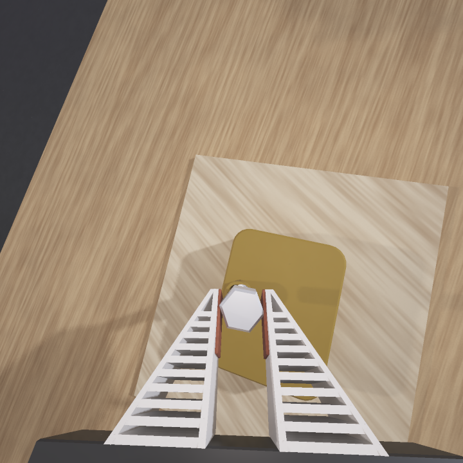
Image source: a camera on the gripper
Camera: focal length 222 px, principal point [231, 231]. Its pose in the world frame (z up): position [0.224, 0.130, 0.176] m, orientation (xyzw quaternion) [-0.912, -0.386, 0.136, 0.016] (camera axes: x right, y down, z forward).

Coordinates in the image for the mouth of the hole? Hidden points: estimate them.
[236, 294]

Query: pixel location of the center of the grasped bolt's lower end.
[241, 293]

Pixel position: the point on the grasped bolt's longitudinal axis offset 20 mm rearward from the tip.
[241, 299]

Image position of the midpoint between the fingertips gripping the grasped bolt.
[241, 294]

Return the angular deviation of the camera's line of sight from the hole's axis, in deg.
15

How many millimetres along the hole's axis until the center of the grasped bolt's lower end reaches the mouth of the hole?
Unclear from nearly end-on: about 3 to 18 mm. A side view would help.

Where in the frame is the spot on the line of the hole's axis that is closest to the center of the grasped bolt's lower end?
[234, 295]

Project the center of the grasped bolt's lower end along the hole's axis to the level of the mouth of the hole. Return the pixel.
[243, 291]

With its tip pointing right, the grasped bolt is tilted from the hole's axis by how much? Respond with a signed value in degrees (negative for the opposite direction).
-11

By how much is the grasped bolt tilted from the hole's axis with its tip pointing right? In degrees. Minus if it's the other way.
-11

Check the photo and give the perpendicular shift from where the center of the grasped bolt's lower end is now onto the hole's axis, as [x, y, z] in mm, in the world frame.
[-1.9, -4.1, 0.0]

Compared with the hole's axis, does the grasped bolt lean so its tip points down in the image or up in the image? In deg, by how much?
1° up

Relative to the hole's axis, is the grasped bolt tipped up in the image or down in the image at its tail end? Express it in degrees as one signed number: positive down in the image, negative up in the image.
1

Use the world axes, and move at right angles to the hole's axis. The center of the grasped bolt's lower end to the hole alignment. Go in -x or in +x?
-x

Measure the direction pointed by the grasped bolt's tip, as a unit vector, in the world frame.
[-0.14, -0.13, -0.98]

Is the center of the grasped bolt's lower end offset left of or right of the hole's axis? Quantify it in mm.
4 mm right

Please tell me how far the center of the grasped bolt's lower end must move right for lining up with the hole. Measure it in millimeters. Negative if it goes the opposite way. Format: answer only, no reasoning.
-4

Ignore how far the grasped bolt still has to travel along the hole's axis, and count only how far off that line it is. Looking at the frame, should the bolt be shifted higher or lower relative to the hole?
Lower

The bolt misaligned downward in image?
No
